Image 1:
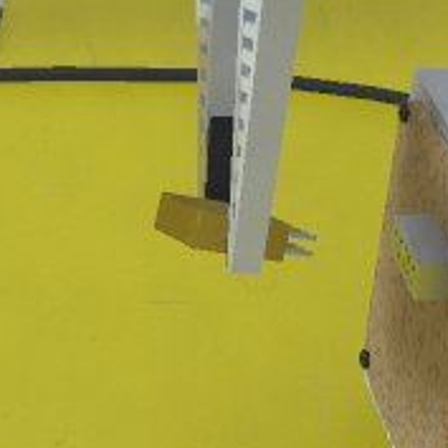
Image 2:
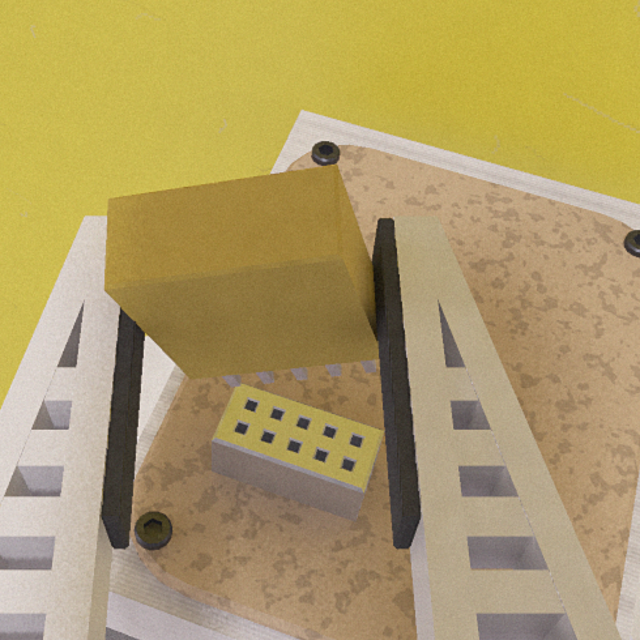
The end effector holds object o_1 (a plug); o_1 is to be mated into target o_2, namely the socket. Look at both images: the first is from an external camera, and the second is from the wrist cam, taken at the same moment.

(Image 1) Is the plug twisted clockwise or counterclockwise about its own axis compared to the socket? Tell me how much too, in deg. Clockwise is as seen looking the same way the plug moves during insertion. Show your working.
Across its tip, its midline runs from (294, 248) to (299, 228)
Matched to the socket, that would run from (293, 247) to (301, 229)
So it's rolled about 20° counterclockwise
Answer: 20° counterclockwise
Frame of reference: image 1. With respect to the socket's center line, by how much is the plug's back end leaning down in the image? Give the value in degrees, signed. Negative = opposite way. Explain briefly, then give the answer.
Tip at (297, 238)
30 mm back along its center line: (176, 219)
If it were straight, that would be at (160, 240)
The difference has a component of 20.3 px up in the image
At about 4.8 px/mm, that's 20.3 / 4.8 = 4.2 mm
Its back end leans asin(4.2 / 30) = 8° that way, so its tip points down in the image
Answer: -8
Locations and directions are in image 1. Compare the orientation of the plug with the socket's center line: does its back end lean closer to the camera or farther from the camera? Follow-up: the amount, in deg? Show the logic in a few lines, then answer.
If it were straight, the plug would be seen about 76° from end-on
It's seen about 58° from end-on
Its back end leans 76 - 58 = 18° closer to the camera, so its tip points farther from the camera
Answer: 18° closer
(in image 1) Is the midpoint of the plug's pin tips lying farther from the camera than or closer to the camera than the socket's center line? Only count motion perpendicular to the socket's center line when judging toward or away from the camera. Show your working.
Image 1: tip at (297, 238), socket at (403, 256)
Image 2: tip at (301, 358), socket at (298, 433)
Let g be the gap along the axis, d the offset away from image 1's camera, and s the offset downward in image 1
s ≈ -4.2 mm
In image 1 it looks 22.8 mm out along the axis: 0.96 g + 0.29 d = 22.8
In image 2 it looks -0.8 mm across the axis (right is positive): 0.93 d - 0.36 s = -0.8
Solving: g = 24.5 mm, d = -2.5 mm
Answer: closer
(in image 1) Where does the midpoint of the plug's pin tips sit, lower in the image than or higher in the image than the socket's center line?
higher
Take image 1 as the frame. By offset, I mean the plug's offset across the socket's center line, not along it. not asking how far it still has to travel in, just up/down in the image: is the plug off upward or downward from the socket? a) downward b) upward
b
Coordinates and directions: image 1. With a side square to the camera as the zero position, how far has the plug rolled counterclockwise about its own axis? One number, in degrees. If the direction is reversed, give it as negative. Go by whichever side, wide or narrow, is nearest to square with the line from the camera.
-9
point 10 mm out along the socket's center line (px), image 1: (359, 257)
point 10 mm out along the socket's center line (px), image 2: (304, 392)
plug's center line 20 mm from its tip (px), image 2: (252, 279)
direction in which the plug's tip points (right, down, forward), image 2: [0.24, 0.39, 0.89]
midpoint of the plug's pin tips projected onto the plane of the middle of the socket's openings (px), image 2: (287, 467)
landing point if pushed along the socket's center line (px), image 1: (406, 237)
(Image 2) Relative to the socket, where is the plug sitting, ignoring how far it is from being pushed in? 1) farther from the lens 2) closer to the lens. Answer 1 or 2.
2
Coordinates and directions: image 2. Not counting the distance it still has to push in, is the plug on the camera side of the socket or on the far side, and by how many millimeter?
On the camera side, 4.8 mm.
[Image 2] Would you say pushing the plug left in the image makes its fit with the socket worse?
Yes
